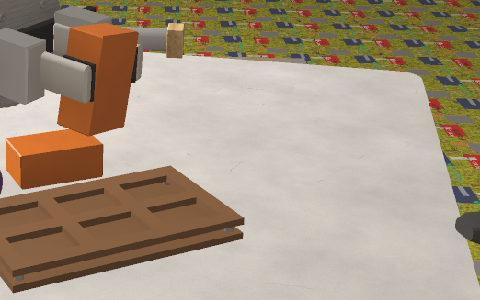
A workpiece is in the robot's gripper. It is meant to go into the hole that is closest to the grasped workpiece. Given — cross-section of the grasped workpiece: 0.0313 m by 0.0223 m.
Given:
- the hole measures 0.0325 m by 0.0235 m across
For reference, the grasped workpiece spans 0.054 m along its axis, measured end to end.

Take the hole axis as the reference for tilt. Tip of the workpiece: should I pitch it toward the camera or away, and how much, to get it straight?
Away, 4°
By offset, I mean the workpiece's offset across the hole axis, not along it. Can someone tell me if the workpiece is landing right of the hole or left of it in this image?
It's landing right of it.
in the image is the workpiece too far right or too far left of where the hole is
too far right
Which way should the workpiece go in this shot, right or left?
It should go left.
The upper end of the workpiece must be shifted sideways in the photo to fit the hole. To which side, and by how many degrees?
Left, 7°
